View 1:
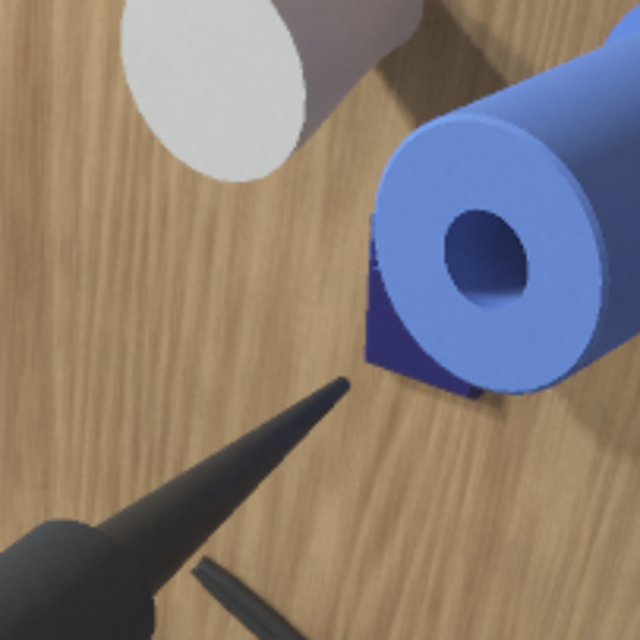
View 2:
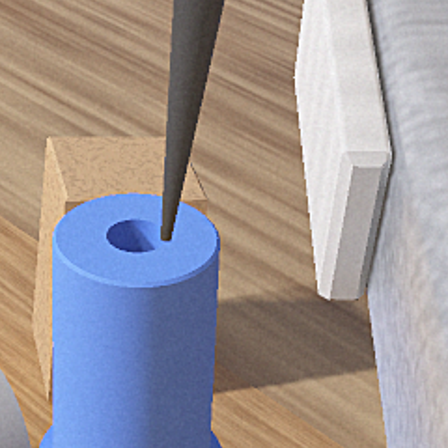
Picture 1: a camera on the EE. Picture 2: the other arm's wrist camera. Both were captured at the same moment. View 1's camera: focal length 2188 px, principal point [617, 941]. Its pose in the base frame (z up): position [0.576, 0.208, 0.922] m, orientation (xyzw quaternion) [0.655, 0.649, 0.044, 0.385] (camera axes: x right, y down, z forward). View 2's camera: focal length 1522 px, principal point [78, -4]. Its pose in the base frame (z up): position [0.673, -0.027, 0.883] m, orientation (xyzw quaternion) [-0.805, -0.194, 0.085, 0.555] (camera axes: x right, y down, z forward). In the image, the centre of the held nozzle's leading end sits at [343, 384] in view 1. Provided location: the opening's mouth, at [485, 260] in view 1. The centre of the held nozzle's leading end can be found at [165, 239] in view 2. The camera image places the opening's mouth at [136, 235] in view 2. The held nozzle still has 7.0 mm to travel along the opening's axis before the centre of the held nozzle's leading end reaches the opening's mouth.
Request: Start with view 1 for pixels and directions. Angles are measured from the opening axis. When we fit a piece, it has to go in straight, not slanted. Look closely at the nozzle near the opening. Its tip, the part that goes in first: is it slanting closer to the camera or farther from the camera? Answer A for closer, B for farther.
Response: B
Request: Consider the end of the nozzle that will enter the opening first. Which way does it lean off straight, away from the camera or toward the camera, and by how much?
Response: Away from the camera, 6°
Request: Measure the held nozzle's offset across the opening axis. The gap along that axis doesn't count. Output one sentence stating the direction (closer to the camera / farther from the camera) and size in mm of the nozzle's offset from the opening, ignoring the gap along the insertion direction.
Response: The nozzle is 11.4 mm farther from the camera.
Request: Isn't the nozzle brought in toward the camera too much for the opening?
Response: No
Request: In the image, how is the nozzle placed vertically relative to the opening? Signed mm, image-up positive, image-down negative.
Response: -2.8 mm
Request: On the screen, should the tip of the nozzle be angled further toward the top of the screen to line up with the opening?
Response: No
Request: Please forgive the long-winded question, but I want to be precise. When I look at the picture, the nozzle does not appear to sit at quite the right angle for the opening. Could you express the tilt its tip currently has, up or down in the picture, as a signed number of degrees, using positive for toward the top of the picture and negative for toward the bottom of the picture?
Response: +6°
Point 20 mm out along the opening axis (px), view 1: [315, 350]
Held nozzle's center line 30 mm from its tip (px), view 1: [118, 566]
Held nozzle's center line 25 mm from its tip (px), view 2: [195, 26]
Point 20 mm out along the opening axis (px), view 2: [139, 86]
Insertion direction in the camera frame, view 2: [0.00, 0.91, 0.41]
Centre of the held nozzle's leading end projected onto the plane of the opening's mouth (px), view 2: [164, 292]
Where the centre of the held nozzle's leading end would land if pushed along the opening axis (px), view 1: [398, 353]
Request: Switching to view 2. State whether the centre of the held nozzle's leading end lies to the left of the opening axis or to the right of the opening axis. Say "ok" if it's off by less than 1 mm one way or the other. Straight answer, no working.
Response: Right
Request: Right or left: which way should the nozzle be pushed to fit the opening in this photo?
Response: It should be pushed to the left.
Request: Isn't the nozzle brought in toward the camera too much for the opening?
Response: Yes
